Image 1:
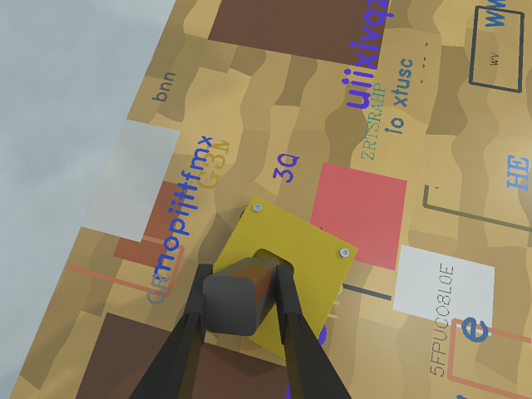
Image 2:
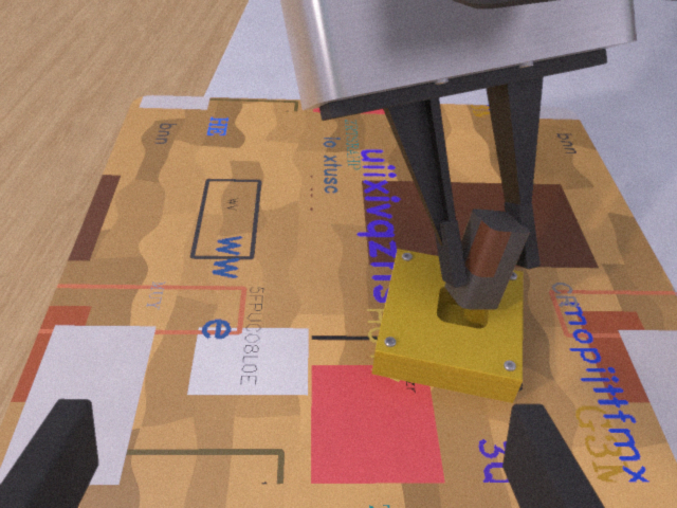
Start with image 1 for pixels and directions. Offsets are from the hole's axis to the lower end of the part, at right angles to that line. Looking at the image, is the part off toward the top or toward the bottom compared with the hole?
It's off toward the bottom of the image.
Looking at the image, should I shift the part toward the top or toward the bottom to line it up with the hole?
Shift it toward the top of the image.
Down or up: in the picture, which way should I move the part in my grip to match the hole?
up
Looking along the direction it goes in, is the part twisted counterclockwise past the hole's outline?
Yes.
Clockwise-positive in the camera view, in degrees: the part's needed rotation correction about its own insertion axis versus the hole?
28.1°
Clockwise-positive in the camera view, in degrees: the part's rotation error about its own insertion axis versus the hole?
-28.1°
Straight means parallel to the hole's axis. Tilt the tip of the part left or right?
Left
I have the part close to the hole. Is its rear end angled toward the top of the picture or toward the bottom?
Bottom
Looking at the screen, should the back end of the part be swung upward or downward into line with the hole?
upward
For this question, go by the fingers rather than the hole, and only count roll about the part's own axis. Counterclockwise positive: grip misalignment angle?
+3.2°
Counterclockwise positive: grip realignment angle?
-3.2°
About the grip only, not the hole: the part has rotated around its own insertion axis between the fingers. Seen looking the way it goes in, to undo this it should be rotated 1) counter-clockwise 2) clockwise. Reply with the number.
2
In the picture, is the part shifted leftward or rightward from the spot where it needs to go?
It's shifted leftward.
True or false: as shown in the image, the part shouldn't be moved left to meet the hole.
True
